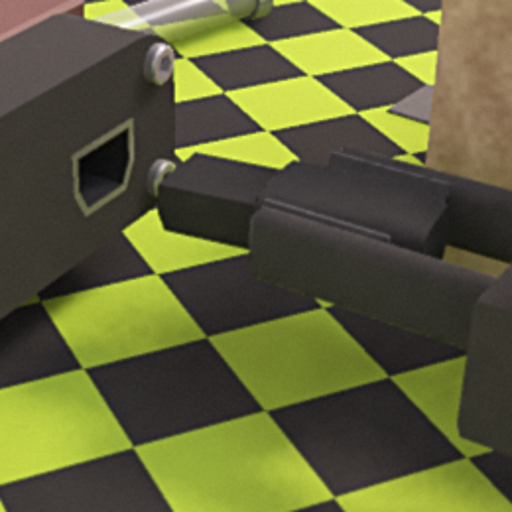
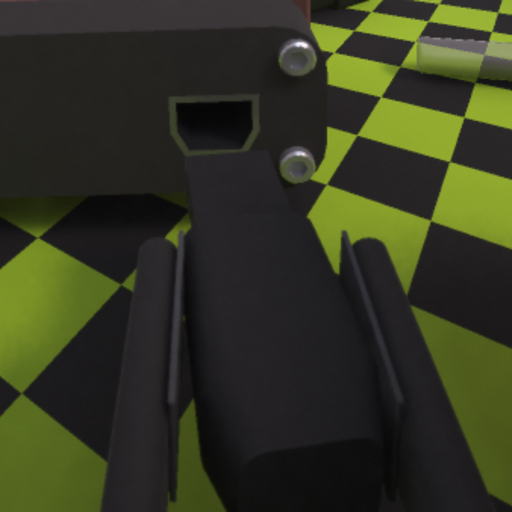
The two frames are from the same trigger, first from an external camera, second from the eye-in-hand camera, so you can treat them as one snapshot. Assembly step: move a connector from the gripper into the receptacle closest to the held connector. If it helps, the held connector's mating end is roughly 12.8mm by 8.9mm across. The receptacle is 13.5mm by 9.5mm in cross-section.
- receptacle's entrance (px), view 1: [104, 169]
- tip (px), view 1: [175, 193]
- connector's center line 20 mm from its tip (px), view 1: [296, 219]
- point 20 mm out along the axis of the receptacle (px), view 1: [210, 203]
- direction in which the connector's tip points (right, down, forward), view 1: [-0.88, -0.23, 0.41]
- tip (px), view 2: [225, 177]
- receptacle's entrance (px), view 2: [214, 125]
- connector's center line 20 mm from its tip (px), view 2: [254, 282]
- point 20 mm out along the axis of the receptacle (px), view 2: [217, 204]
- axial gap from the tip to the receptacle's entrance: 13 mm
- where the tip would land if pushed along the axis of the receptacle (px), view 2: [223, 131]
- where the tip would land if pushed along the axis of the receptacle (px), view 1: [110, 172]
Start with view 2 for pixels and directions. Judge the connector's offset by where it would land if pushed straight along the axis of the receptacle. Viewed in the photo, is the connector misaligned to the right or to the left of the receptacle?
Right
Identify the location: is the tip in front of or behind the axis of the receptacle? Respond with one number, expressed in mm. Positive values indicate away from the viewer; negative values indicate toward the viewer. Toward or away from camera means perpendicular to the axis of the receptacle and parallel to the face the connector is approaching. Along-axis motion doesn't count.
1
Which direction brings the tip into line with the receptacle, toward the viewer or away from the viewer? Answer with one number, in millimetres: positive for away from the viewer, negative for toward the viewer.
-1
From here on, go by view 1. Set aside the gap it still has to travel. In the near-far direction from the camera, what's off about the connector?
It's too far from the camera.
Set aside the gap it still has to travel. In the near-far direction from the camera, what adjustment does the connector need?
Move it nearer the camera.
